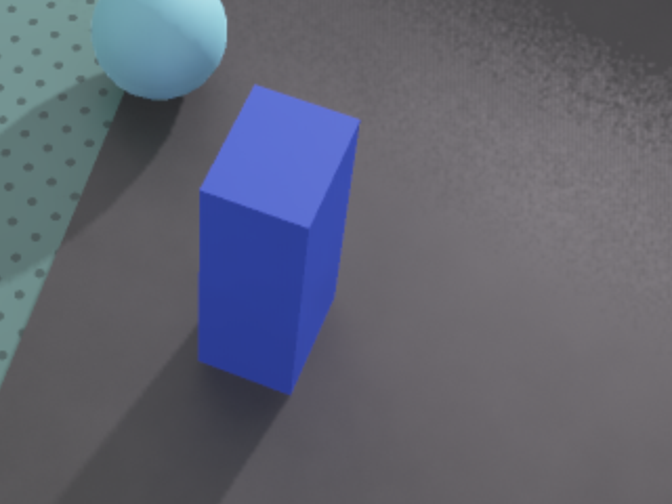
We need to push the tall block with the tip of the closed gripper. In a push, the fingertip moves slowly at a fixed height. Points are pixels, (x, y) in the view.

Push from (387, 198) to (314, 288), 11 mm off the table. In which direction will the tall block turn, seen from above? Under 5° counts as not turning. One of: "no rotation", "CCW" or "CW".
CW
